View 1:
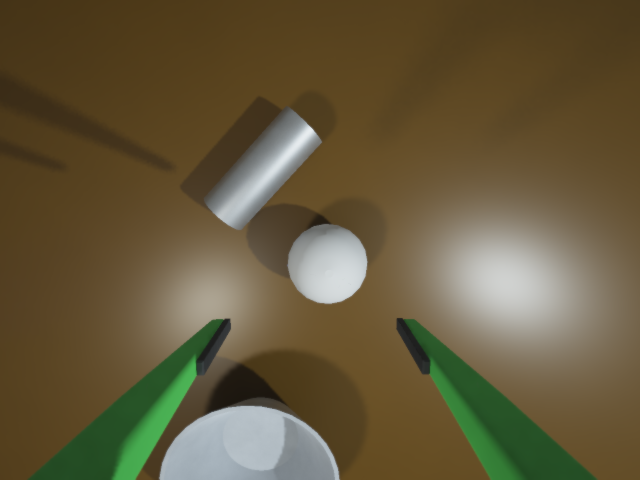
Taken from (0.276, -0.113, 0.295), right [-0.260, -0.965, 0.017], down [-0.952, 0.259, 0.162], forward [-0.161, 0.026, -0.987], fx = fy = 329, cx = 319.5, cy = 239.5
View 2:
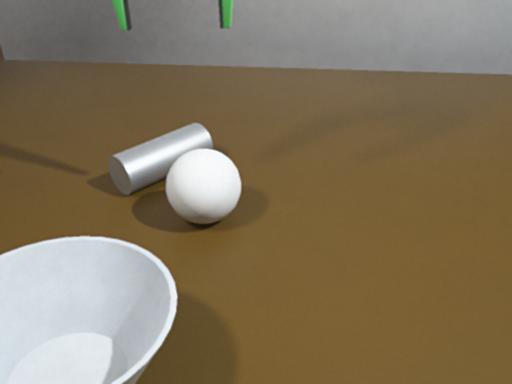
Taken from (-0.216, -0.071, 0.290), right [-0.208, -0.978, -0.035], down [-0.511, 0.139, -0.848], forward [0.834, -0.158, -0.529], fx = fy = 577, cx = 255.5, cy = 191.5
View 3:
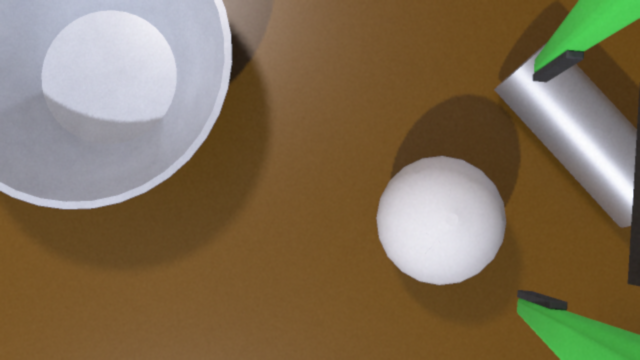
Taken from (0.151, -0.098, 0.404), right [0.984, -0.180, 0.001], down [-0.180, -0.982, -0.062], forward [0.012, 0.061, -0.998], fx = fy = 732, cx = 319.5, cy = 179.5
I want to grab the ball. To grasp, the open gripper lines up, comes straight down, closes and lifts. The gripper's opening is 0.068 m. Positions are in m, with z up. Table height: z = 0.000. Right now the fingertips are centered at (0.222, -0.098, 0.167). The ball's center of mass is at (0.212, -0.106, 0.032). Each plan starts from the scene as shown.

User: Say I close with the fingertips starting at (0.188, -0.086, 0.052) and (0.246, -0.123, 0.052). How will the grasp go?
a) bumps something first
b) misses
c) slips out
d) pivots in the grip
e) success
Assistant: c

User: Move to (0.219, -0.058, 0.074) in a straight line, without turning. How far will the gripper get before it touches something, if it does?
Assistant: All the way

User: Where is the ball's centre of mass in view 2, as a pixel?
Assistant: (203, 186)

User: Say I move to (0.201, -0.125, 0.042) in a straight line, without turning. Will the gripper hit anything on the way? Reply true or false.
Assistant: true

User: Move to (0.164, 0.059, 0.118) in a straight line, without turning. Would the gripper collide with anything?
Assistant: No.

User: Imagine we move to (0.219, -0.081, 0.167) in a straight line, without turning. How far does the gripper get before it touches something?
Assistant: All the way
